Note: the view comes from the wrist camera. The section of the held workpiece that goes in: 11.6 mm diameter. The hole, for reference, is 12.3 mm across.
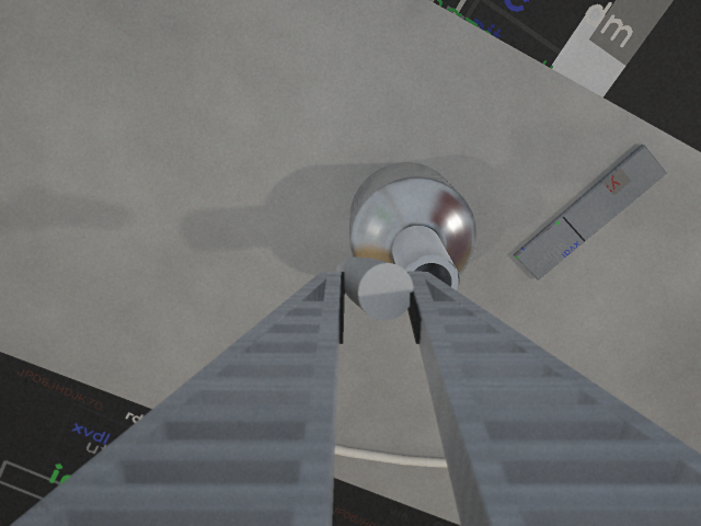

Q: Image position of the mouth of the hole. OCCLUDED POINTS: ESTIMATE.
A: (430, 283)

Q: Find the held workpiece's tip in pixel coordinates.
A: (352, 273)

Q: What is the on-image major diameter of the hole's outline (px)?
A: 43 px

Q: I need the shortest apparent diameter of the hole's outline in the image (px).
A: 39 px

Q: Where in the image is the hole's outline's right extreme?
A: (451, 278)

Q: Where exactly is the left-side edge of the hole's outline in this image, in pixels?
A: (409, 287)

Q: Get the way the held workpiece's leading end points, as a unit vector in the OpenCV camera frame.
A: [-0.25, -0.10, 0.96]

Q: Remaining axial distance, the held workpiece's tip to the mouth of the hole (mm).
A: 6.8 mm

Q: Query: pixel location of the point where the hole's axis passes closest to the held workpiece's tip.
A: (434, 292)

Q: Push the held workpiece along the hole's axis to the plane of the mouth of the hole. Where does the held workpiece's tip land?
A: (352, 264)

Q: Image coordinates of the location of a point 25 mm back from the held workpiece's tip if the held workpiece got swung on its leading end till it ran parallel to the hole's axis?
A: (352, 316)

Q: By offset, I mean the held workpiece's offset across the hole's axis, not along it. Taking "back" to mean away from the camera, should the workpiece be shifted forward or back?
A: back

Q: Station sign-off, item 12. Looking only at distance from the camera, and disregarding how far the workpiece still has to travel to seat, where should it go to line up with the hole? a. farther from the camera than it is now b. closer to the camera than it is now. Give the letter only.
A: a

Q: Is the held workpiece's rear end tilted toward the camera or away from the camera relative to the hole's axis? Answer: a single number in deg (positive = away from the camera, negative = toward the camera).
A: -11

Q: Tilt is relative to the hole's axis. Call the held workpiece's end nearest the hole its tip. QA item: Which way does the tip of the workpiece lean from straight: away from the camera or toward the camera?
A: The tip leans 11° away from the camera.

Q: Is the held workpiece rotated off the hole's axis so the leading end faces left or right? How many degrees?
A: Left, 17 deg

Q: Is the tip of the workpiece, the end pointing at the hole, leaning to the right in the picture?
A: No

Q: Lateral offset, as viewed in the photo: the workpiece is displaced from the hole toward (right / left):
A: Left

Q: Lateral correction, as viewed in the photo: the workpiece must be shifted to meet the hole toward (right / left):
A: Right
